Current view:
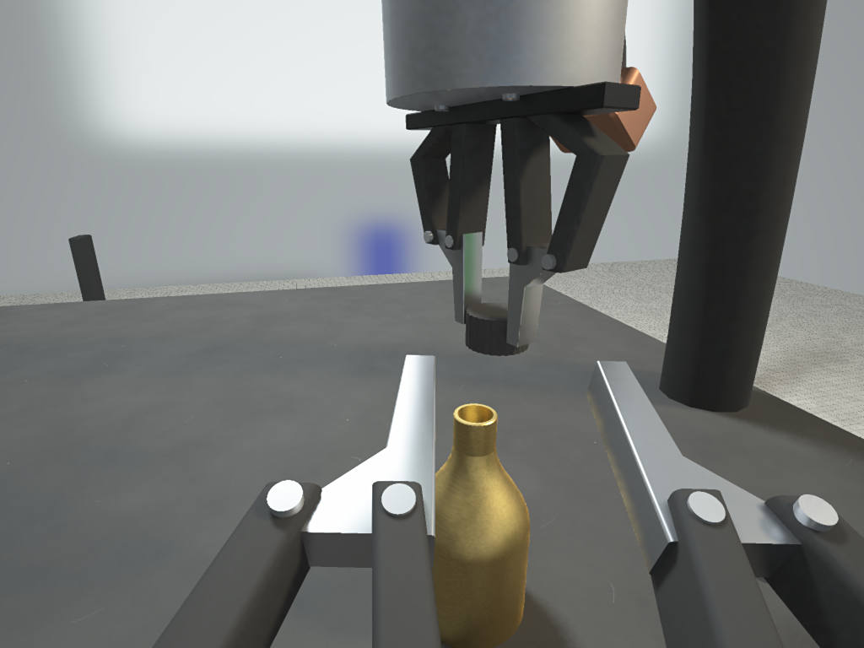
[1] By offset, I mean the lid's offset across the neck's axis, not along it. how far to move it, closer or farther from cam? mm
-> closer, 6.1 mm

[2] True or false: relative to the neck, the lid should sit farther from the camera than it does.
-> False

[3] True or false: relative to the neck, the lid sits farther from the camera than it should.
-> True

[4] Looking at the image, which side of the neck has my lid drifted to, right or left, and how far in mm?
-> Right, 7.2 mm

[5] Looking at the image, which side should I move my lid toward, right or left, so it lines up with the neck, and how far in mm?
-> Left, 7.2 mm
